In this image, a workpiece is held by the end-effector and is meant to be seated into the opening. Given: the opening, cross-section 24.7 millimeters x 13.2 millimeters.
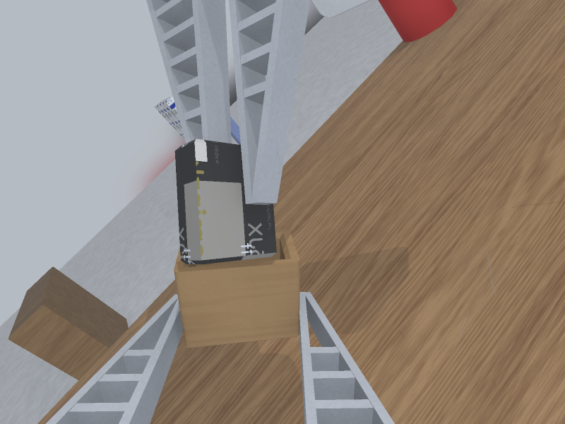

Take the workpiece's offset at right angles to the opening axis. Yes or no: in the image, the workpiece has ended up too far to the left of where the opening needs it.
Yes
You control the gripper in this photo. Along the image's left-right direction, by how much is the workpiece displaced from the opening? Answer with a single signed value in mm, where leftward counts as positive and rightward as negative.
+2 mm
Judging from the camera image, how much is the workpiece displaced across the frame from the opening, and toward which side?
2 mm toward the left
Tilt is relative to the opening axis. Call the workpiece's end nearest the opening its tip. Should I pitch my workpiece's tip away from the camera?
Yes.
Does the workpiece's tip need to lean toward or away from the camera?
It needs to lean away from the camera.
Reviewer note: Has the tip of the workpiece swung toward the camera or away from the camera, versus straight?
The tip has swung 27° toward the camera.
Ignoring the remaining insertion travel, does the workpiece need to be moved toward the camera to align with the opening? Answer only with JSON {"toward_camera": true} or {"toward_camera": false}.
{"toward_camera": false}
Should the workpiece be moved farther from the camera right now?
Yes
